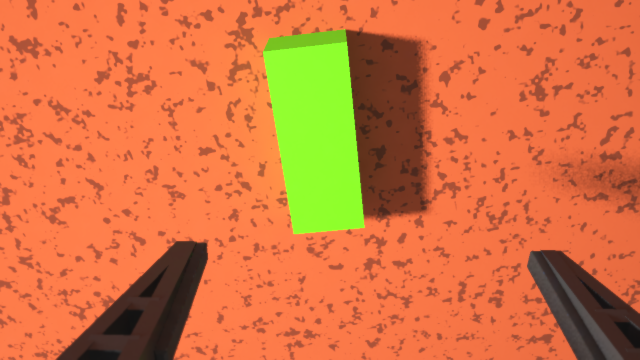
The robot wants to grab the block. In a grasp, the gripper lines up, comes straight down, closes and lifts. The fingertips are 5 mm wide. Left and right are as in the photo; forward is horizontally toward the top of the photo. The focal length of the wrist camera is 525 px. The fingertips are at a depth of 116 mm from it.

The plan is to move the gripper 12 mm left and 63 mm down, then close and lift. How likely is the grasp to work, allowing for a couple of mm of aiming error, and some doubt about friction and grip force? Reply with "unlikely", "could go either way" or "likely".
could go either way

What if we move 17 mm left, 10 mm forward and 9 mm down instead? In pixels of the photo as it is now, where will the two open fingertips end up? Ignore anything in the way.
[136, 190] and [446, 197]

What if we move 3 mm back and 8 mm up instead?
[201, 284] and [538, 293]

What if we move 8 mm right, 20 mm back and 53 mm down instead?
[270, 205] and [485, 210]
